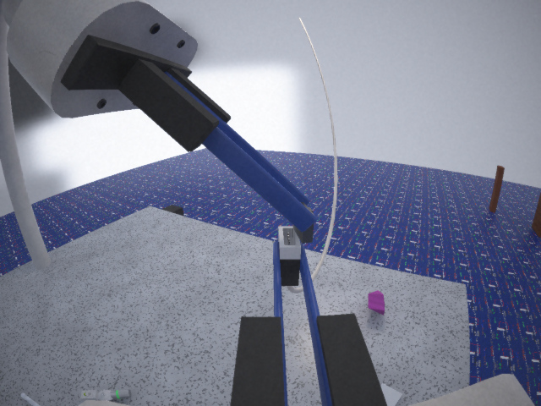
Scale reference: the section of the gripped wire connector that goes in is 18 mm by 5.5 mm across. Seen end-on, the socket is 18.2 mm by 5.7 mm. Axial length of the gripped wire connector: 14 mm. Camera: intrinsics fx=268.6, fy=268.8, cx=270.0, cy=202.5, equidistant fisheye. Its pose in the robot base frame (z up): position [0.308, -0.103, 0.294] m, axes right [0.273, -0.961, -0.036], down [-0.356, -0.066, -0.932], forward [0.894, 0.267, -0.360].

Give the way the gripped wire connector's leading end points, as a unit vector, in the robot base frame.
[-0.02, 0.03, -1.00]
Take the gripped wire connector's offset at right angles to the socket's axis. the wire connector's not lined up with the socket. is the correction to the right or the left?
to the left
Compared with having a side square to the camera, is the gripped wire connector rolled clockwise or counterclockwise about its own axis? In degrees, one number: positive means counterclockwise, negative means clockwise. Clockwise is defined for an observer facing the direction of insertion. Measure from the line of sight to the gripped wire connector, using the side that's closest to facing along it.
17
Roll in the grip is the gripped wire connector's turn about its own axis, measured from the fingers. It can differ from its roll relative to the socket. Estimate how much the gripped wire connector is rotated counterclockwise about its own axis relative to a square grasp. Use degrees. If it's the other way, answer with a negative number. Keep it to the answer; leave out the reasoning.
10
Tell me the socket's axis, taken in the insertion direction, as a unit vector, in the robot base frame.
[-0.01, 0.04, -1.00]
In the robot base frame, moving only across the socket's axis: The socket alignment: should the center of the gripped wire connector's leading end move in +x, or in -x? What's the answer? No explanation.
-x
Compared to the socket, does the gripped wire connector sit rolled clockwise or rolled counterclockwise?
Counterclockwise
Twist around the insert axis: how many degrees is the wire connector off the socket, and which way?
10°, counterclockwise
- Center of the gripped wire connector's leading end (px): (302, 234)
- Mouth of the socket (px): (289, 236)
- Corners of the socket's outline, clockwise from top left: (282, 228), (293, 227), (296, 245), (284, 245)
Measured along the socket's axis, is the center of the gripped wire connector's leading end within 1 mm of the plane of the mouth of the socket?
Yes
